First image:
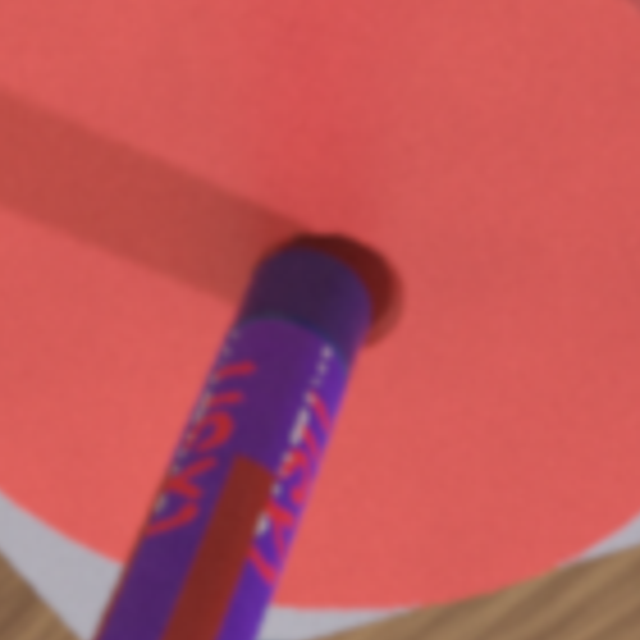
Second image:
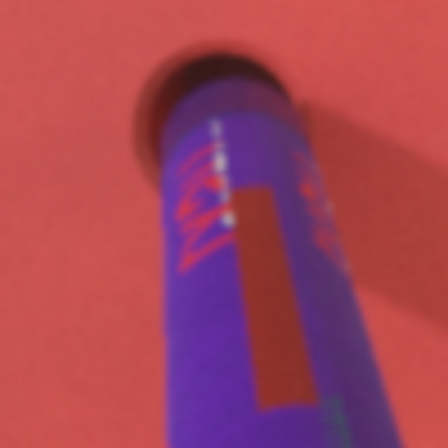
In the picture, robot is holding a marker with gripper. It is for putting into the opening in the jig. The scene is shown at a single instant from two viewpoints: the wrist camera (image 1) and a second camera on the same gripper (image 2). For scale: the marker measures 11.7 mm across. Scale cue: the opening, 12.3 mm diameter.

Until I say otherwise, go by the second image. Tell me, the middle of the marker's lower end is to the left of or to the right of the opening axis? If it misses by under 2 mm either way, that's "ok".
ok
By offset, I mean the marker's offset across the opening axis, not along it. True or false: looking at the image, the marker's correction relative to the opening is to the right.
False
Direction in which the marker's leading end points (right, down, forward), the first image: [0.20, -0.71, 0.67]
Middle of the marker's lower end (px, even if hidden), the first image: (311, 299)
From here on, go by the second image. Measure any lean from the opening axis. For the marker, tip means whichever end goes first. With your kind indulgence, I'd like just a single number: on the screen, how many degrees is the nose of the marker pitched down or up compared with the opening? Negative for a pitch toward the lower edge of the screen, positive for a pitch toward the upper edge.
+6°
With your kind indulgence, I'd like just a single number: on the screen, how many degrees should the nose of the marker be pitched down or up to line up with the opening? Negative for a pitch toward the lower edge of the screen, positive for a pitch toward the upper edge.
-6°
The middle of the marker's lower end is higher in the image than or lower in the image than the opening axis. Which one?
Lower
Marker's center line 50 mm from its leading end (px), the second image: (274, 390)
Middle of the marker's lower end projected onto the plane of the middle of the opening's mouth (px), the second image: (236, 144)
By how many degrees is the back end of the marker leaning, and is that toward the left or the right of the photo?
7°, toward the right.
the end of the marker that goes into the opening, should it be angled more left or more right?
right
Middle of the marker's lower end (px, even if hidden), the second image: (234, 148)
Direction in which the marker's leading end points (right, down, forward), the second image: [-0.11, -0.07, 0.99]
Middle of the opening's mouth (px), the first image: (327, 294)
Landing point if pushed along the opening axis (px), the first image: (313, 284)
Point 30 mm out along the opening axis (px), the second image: (185, 196)
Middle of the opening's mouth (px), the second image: (221, 129)
